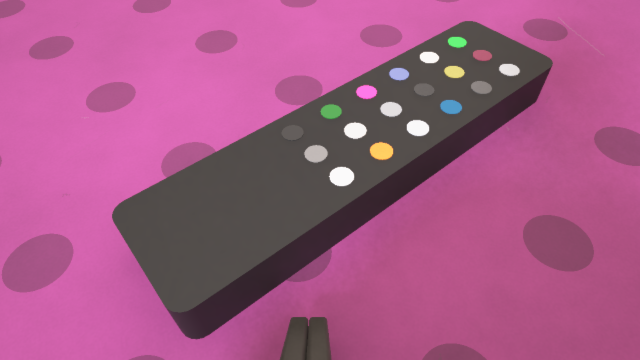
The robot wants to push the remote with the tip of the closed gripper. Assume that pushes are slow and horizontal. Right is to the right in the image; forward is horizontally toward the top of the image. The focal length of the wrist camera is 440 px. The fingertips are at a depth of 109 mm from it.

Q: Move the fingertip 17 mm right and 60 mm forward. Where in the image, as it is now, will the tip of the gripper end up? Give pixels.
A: (361, 159)

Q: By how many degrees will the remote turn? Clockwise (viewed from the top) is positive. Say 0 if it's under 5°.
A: 12
